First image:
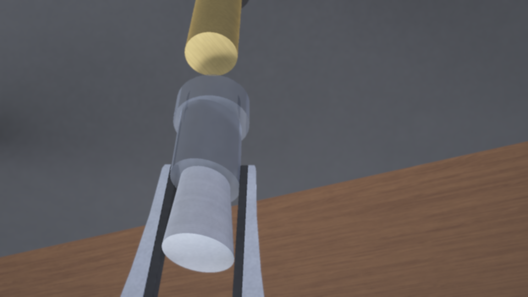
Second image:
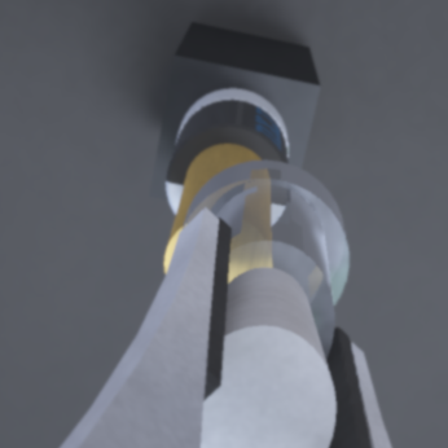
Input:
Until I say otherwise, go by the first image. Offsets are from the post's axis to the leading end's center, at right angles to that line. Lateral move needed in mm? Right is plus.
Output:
-2.8 mm

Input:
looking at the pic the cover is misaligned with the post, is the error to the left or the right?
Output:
to the right

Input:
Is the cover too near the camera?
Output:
No

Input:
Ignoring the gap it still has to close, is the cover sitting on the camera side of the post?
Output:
No

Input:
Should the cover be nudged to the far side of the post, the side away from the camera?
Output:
No
